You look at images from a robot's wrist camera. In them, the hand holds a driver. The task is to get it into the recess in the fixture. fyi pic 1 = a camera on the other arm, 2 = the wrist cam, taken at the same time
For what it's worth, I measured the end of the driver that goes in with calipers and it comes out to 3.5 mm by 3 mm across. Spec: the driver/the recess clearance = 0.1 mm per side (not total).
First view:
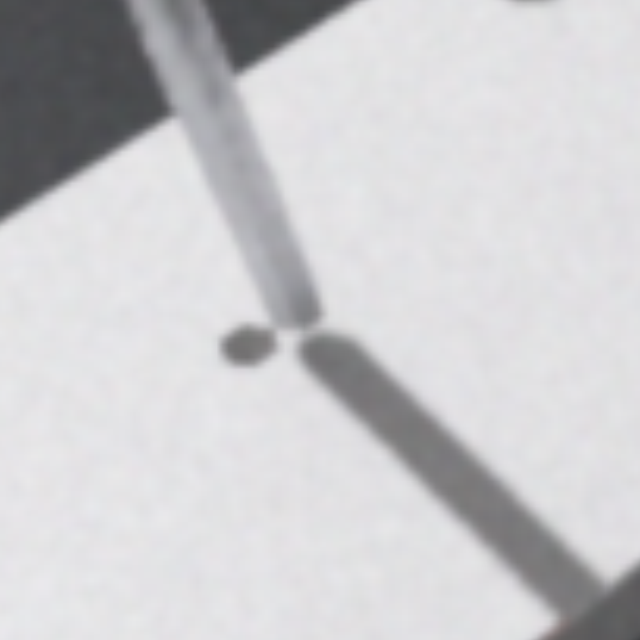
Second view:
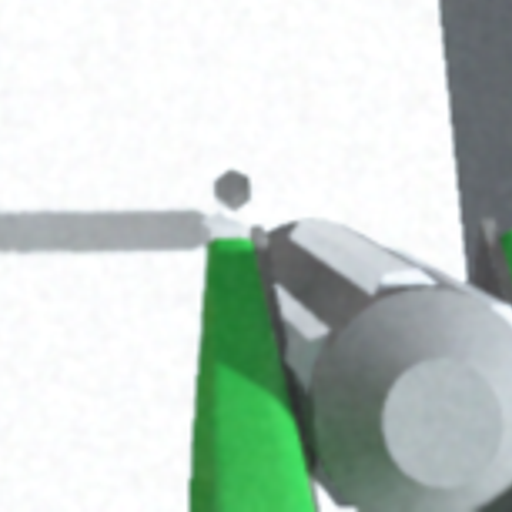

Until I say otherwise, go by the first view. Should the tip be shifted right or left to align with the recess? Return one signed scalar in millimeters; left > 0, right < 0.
3.1

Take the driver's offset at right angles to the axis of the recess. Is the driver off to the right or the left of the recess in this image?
The right
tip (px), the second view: [219, 231]

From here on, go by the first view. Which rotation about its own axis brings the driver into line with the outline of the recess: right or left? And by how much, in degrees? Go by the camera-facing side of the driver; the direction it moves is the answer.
right, 5.0°
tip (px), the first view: [298, 313]
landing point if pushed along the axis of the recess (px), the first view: [303, 334]
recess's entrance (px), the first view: [248, 345]

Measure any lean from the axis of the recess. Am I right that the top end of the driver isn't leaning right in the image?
Yes
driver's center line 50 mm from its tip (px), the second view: [297, 298]
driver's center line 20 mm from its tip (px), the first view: [194, 73]
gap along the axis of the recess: 1.7 mm
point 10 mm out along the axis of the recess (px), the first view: [216, 218]

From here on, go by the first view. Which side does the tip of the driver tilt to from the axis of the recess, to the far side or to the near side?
far side

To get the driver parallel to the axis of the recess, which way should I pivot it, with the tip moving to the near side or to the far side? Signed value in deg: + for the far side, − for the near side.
-4.6
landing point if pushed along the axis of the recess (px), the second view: [216, 226]
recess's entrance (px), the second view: [232, 190]

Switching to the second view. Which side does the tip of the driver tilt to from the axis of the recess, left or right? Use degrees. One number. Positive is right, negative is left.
1.3

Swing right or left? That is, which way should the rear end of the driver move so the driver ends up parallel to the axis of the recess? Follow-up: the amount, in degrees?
right, 1.3°
